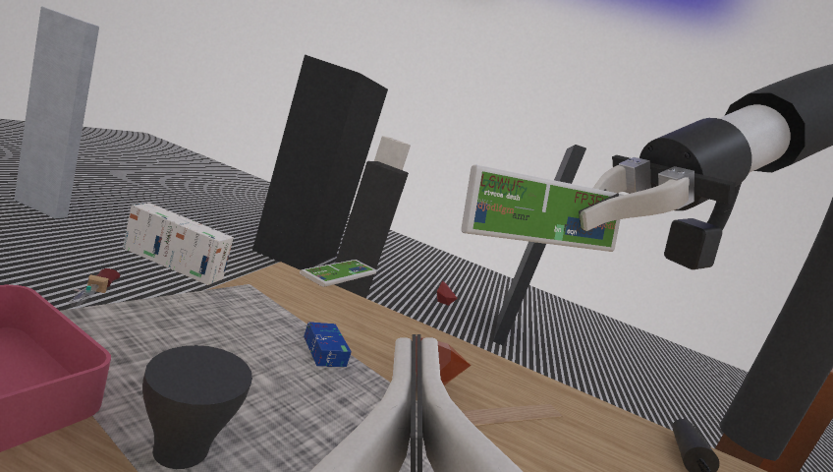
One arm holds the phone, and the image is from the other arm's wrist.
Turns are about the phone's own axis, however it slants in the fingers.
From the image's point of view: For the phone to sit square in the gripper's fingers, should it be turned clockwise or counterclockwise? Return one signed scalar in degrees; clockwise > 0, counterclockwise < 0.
12

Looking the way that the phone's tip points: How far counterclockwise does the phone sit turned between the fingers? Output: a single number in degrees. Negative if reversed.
-12
